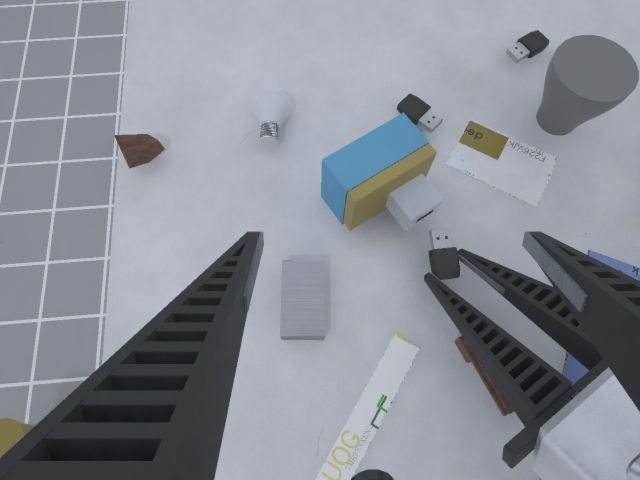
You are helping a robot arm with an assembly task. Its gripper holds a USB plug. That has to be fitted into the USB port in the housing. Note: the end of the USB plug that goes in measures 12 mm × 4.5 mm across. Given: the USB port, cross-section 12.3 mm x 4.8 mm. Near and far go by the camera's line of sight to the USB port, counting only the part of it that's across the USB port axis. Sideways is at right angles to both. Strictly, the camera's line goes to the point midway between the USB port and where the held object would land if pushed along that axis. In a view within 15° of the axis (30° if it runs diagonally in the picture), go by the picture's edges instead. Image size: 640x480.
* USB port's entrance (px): (424, 215)
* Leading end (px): (439, 229)
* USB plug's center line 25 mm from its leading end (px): (445, 270)
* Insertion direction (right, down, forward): [-0.55, -0.78, 0.30]
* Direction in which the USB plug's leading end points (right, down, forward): [-0.12, -0.98, 0.15]
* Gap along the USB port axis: 11 mm
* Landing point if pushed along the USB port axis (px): (427, 215)
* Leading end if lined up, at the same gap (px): (436, 230)
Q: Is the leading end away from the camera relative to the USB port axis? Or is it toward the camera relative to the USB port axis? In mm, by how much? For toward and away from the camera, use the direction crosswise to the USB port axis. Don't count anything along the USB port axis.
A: Can't tell exactly from this view: probably between 6 mm toward and 6 mm away. I'd look again from closer, or from another side.
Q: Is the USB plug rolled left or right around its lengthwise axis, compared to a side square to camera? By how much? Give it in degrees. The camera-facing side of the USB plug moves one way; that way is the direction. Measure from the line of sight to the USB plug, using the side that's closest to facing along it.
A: Right, 26°
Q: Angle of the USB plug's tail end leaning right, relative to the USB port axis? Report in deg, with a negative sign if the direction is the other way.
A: -29
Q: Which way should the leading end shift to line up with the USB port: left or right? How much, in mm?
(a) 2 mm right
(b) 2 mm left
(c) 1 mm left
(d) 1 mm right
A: b
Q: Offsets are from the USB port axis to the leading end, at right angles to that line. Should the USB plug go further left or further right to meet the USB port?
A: left
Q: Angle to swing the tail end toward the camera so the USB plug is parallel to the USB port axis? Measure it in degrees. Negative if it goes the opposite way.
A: 1
